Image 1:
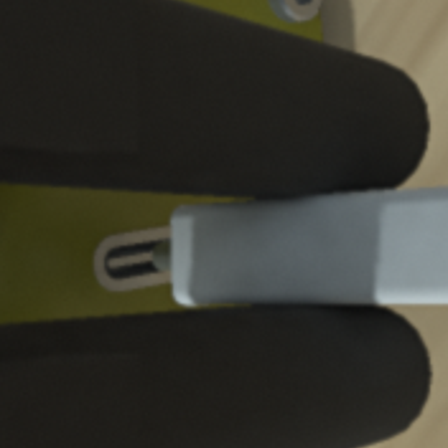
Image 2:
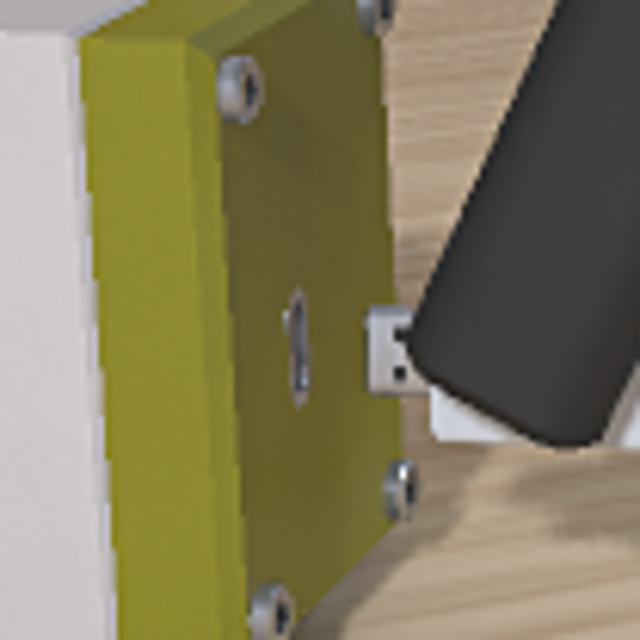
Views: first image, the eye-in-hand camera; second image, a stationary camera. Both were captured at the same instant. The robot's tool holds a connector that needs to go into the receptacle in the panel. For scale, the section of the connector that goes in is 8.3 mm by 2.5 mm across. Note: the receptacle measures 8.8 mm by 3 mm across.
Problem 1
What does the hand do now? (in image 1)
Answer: Turn the connector 8 degrees anticlockwise, as seen from its tail end. Then guide it straight in.
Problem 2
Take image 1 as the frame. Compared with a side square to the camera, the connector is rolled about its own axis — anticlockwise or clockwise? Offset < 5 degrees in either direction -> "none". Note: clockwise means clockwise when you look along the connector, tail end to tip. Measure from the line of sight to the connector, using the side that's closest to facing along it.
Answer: none
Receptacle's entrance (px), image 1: [143, 258]
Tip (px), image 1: [188, 256]
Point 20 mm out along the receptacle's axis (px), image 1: [287, 258]
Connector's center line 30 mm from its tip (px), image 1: [431, 247]
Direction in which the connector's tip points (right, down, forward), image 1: [-0.70, 0.02, 0.71]
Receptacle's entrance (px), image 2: [298, 347]
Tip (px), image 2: [369, 350]
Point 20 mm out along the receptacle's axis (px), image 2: [506, 358]
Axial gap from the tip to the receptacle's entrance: 6.8 mm
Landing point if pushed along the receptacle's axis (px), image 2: [299, 346]
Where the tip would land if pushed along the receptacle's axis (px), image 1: [142, 256]
